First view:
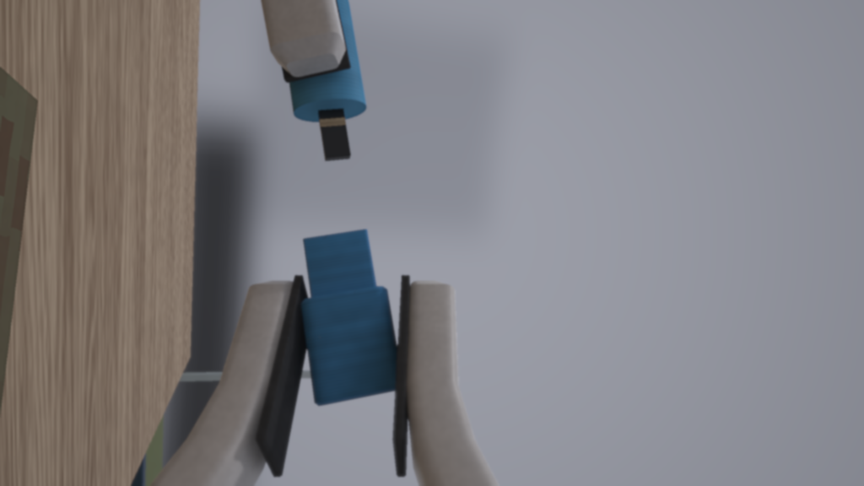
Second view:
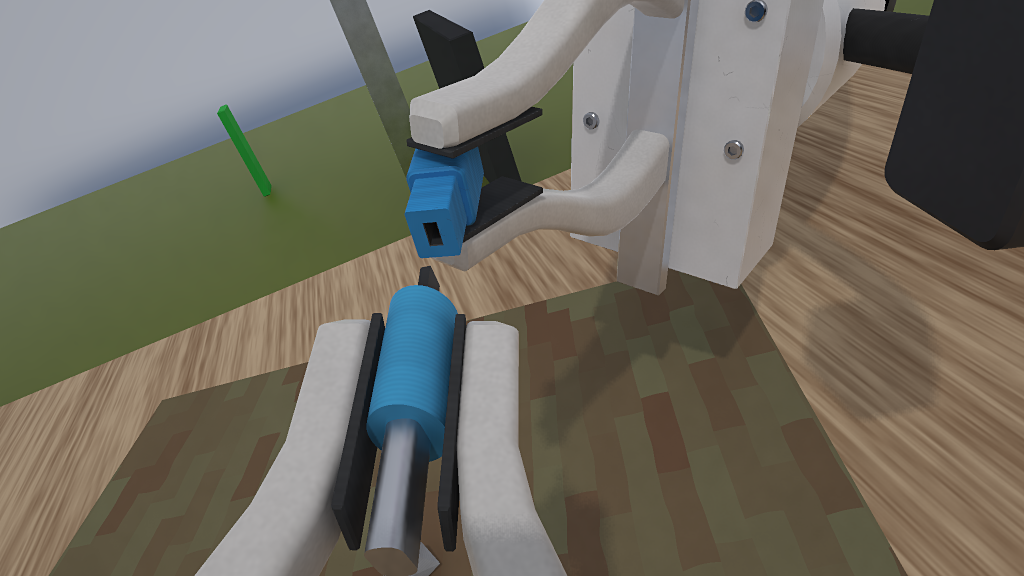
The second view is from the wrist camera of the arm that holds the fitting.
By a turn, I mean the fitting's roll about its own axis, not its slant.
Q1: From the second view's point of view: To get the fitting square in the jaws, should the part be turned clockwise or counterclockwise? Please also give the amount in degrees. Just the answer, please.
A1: clockwise, 15.3°
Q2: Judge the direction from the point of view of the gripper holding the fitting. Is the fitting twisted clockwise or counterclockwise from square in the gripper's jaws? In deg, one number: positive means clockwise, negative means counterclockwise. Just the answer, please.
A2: -15.3
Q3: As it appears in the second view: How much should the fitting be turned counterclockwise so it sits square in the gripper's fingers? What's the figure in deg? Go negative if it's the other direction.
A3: -15.3
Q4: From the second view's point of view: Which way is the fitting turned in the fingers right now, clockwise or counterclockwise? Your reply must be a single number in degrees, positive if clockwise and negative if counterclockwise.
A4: -15.3
